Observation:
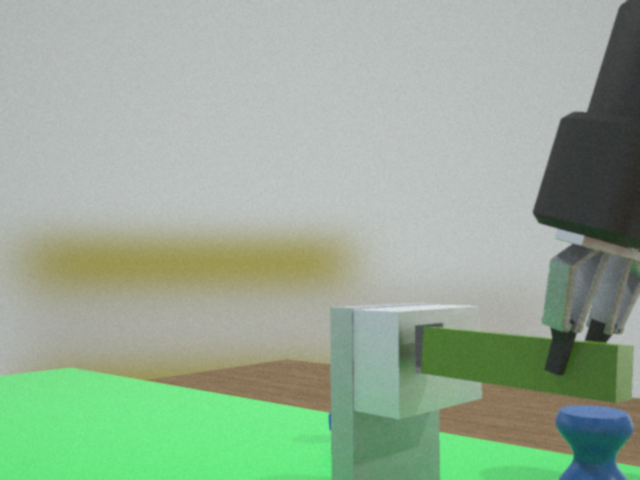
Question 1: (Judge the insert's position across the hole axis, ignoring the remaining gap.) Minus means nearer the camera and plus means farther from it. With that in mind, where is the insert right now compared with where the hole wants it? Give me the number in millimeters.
-10.8 mm
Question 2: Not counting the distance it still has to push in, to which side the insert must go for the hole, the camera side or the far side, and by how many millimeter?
To the far side, 10.8 mm.
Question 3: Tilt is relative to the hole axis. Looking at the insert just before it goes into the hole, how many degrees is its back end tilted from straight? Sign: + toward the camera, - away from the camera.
-5°
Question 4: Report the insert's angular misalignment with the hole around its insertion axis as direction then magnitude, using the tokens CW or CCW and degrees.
CW 5
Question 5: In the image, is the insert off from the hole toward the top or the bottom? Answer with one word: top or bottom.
bottom
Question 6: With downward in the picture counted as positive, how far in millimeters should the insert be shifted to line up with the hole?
-1.2 mm
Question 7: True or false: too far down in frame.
True
